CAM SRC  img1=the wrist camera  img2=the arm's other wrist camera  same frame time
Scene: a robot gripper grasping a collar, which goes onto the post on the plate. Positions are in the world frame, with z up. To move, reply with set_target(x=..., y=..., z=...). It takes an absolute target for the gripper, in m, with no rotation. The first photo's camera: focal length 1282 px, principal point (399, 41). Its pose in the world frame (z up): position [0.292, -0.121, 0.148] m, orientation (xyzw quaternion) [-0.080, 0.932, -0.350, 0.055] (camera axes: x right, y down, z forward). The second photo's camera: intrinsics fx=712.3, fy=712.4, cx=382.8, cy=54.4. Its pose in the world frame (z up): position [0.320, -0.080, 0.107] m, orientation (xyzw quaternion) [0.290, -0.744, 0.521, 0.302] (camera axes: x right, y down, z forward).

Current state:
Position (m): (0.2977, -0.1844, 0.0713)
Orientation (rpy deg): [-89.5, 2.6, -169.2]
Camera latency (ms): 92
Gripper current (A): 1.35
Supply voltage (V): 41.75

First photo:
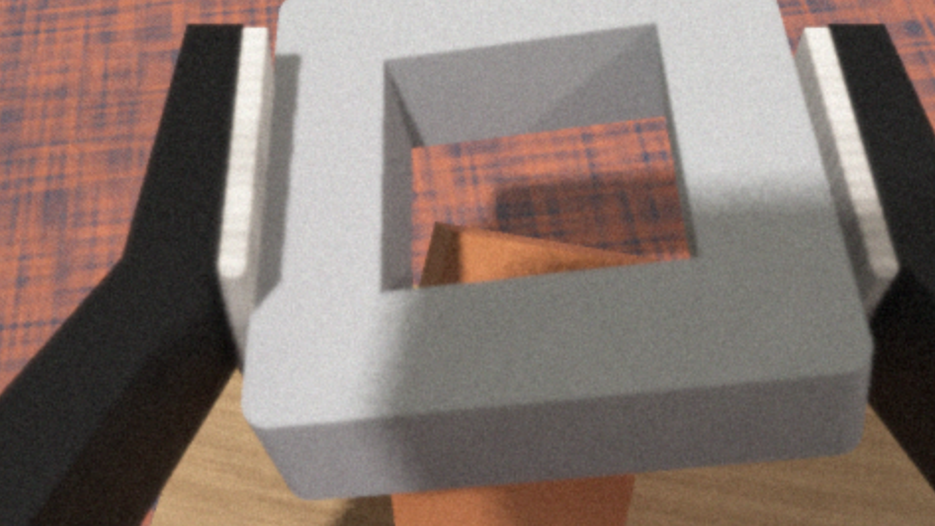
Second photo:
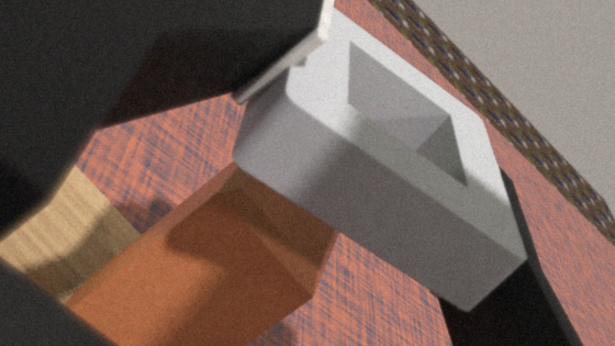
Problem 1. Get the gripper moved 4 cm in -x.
set_target(x=0.2577, y=-0.1844, z=0.0713)
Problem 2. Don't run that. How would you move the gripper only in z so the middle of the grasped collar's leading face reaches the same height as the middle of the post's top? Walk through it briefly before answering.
Now at (0.2977, -0.1844, 0.0713)
Move by (0.0000, 0.0000, -0.0116)
x: 0.2977 + 0.0000 = 0.2977
y: -0.1844 + 0.0000 = -0.1844
z: 0.0713 - 0.0116 = 0.0597
Final answer: set_target(x=0.2977, y=-0.1844, z=0.0597)
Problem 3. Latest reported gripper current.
1.35 A
